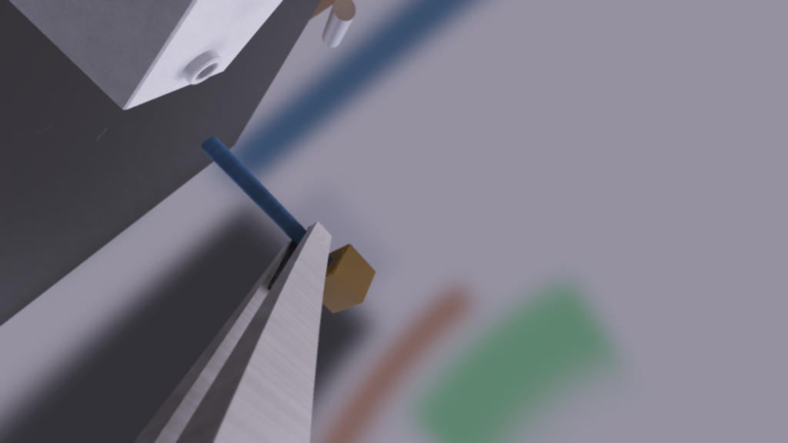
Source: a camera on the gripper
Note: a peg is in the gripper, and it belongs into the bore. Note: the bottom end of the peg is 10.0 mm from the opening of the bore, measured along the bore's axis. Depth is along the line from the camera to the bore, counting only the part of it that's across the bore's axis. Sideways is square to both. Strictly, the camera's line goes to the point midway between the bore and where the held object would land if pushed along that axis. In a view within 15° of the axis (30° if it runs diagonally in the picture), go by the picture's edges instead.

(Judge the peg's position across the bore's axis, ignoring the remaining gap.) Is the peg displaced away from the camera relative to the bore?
Yes
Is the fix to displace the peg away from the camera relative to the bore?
No
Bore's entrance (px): (206, 72)
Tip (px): (206, 140)
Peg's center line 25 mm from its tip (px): (269, 204)
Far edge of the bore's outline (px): (208, 75)
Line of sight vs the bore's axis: 77°
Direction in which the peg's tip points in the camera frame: [-0.60, -0.72, -0.35]
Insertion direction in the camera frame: [-0.60, -0.72, -0.35]
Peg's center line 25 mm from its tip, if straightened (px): (269, 204)
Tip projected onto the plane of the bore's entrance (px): (178, 111)
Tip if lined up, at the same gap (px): (237, 106)
